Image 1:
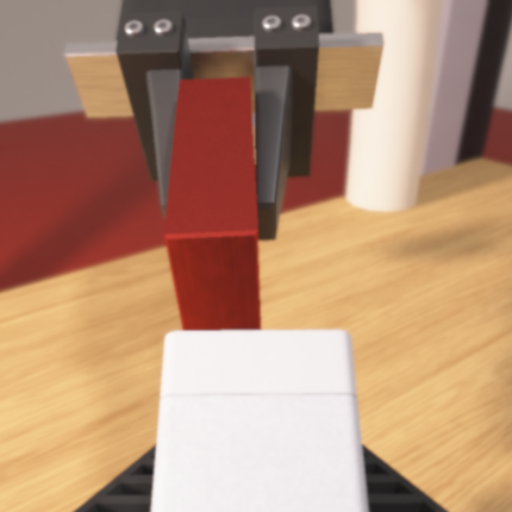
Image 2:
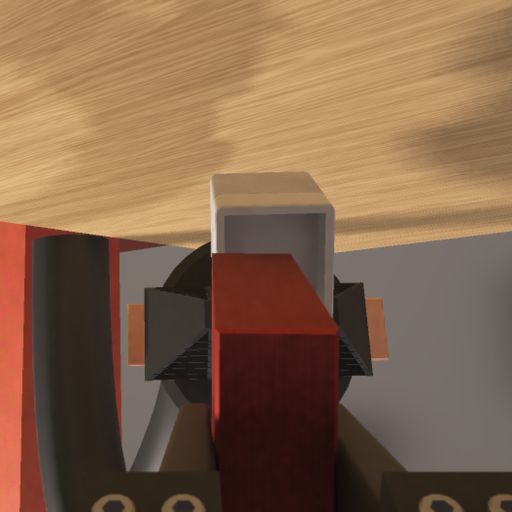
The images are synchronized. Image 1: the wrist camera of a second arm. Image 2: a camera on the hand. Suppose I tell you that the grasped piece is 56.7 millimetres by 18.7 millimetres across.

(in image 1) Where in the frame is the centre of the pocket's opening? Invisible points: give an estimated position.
(258, 411)
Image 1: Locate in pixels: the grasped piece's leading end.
(221, 328)
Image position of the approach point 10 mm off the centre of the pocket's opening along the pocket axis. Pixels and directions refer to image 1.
(257, 370)
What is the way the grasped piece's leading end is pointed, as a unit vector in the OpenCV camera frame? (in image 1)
[0.02, 0.79, -0.61]
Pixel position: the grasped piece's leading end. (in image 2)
(250, 369)
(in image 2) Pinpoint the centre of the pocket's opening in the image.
(274, 328)
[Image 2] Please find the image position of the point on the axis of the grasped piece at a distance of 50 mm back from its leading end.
(268, 471)
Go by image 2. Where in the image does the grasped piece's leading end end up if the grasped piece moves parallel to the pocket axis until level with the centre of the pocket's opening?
(243, 329)
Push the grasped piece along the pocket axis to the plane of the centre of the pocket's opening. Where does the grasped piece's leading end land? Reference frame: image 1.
(219, 411)
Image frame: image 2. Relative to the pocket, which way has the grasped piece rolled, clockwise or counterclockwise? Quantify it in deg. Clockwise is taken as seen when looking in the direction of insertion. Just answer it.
clockwise, 1.3 deg
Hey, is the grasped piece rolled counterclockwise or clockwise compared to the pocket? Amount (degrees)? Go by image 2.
clockwise, 1.3 deg
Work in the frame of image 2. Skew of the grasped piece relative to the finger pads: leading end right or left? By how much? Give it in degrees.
right, 2.1 deg
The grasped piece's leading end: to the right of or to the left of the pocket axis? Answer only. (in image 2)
left
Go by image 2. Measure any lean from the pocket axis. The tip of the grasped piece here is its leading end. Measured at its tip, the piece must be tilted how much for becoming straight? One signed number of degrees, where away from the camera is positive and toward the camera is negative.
-9.7°
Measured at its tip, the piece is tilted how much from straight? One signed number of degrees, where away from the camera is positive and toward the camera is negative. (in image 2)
+9.7°
